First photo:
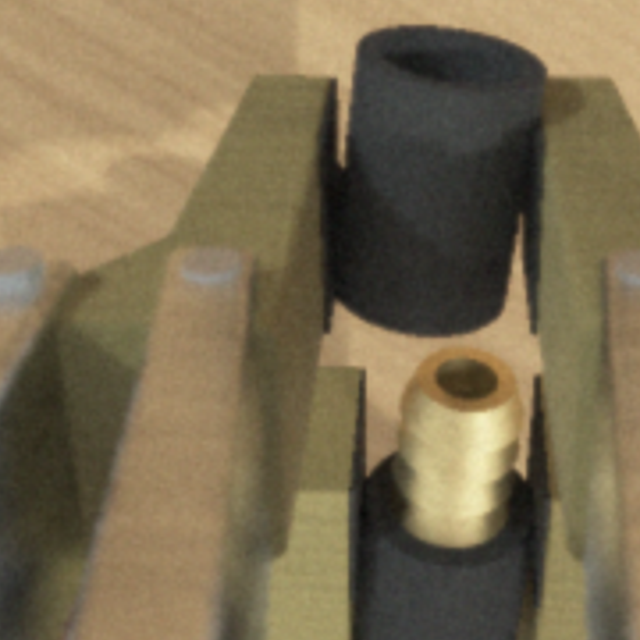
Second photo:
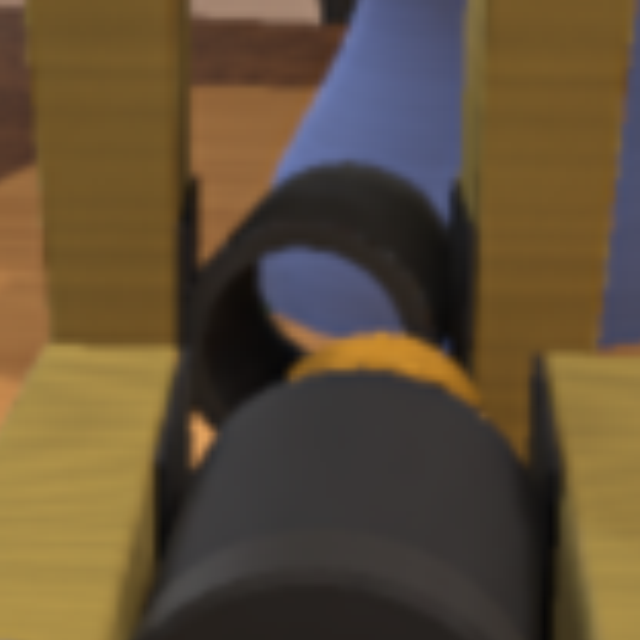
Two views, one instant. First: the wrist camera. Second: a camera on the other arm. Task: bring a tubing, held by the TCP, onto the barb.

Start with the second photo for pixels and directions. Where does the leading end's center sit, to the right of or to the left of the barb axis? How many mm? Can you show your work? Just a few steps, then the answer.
Leading end at [303, 350], barb at [383, 411]
Gap along the axis ≈ 11.9 mm
Pushed straight on, it lands at [287, 409]
Its miss has a component of 93.7 px left
Scale that way ≈ 14.22 px/mm
Offset = 93.7 / 14.22 = 6.6 mm
=> 6.6 mm left

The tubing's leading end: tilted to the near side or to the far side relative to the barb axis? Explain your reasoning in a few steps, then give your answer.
Leading end at [303, 350]
20 mm back along its center line: [336, 293]
If it were straight, that would be at [327, 266]
The difference has a component of 23.6 px to the far side
At about 11.28 px/mm, that's 23.6 / 11.28 = 2.1 mm
Its rear end leans asin(2.1 / 20) = 6° that way, so its leading end points to the near side
=> Near side

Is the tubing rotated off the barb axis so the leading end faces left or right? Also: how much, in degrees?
3 deg left

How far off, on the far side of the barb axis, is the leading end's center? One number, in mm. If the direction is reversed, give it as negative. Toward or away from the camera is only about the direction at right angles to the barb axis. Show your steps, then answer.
The second photo: leading end at [303, 350], barb at [383, 411]
The first photo: leading end at [417, 290], barb at [466, 378]
Let g be the gap along the axis, d the offset away from the second photo's camera, and s the offset to the right in the second photo
s ≈ -6.6 mm
In the second photo it looks 3.6 mm out along the axis: 0.38 g - 0.92 d - 0.05 s = 3.6
In the first photo it looks 8.8 mm out along the axis: 0.77 g + 0.62 d + 0.18 s = 8.8
Solving: g = 11.9 mm, d = 1.4 mm
=> 1.4
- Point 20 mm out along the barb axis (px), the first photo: [485, 236]
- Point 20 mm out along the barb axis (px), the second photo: [399, 316]
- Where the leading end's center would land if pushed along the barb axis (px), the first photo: [408, 372]
